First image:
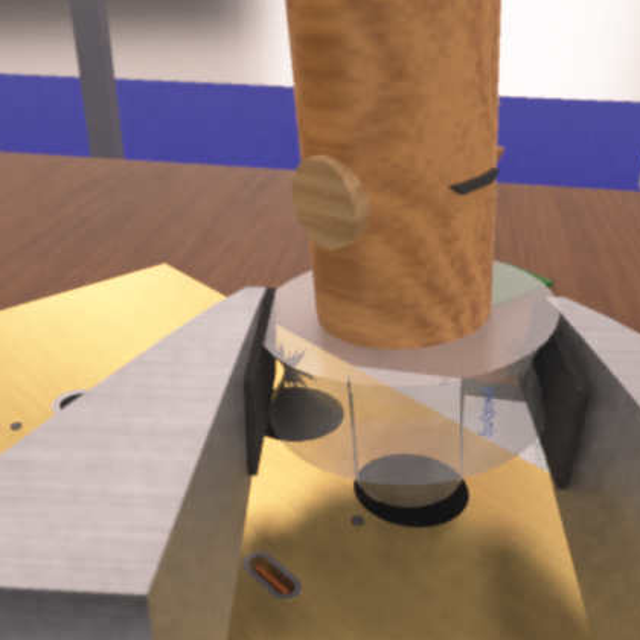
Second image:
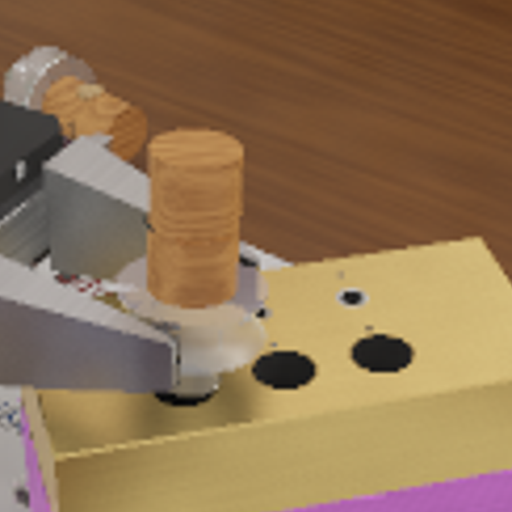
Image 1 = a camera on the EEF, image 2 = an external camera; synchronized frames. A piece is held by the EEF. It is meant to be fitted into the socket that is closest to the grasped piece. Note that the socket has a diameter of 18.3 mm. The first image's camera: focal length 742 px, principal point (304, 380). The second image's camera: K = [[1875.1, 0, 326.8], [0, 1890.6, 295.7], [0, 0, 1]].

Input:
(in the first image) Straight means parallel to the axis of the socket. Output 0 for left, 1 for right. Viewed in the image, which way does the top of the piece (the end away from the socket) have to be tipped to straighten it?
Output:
1
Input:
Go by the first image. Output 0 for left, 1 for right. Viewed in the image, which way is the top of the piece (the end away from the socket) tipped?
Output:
0
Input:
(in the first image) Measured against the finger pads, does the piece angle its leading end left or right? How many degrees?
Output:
right, 6°
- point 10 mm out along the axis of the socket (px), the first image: (416, 437)
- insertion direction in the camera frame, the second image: [-0.02, 0.82, 0.57]
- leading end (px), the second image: (189, 380)
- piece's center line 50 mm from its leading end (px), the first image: (397, 157)
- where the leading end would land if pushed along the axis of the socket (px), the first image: (407, 483)
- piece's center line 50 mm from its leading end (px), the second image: (194, 216)
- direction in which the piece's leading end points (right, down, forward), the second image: [-0.06, 0.87, 0.48]
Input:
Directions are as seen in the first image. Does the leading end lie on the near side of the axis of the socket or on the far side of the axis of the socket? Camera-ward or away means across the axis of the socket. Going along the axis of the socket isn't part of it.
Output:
far side
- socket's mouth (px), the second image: (184, 386)
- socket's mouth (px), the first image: (411, 488)
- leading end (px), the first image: (408, 473)
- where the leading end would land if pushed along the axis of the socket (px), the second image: (189, 386)
